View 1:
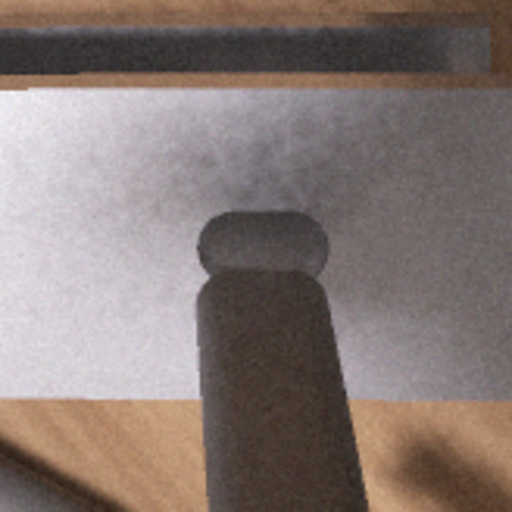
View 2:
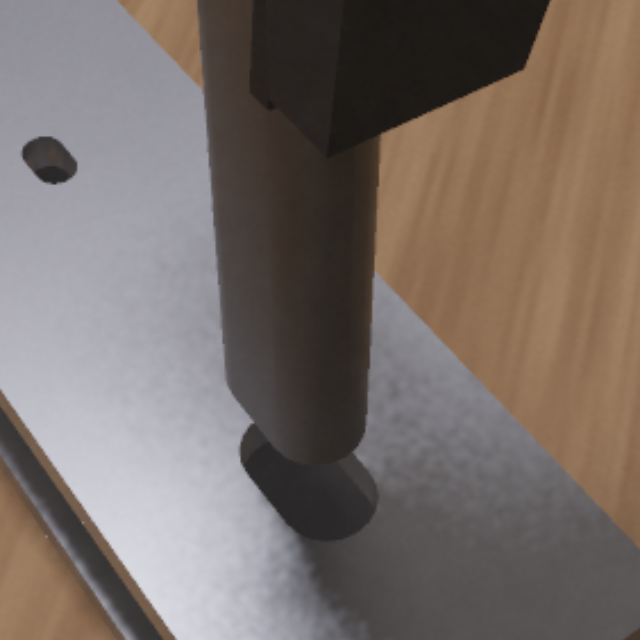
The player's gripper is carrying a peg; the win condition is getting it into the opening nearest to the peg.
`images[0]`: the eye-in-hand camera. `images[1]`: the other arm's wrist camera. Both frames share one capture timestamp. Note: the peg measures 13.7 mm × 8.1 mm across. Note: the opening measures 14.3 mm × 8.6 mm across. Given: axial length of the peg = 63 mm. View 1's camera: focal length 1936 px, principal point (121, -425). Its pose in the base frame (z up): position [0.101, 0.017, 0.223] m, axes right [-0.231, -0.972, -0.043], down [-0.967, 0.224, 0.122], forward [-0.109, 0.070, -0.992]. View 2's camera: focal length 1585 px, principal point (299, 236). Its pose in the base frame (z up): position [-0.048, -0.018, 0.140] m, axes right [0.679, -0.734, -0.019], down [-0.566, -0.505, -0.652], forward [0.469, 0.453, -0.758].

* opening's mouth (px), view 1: (263, 248)
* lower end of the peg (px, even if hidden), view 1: (261, 302)
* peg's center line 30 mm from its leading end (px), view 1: (283, 475)
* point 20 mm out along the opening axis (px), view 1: (269, 344)
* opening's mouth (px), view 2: (307, 472)
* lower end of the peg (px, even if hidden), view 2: (295, 403)
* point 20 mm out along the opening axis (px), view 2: (303, 330)
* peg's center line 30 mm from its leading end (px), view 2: (291, 155)
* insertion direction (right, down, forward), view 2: [0.02, 0.65, 0.76]
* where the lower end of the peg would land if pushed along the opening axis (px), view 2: (297, 472)
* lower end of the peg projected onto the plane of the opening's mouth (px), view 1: (258, 255)
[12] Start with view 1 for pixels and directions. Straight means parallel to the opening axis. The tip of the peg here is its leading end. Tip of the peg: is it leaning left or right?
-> Left.
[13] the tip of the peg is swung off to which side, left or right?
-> left
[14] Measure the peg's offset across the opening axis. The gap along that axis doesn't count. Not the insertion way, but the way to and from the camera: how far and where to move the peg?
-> 0.7 mm closer to the camera
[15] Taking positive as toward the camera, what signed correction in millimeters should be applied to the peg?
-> +0.7 mm
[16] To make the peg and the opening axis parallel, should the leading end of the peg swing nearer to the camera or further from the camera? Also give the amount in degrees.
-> further, 1°
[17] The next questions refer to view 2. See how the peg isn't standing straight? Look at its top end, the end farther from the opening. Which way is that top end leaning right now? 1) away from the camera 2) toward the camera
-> 2
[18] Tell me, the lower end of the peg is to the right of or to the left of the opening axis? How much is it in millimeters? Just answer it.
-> left, 0.9 mm
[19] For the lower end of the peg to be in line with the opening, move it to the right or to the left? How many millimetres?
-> right, 0.9 mm
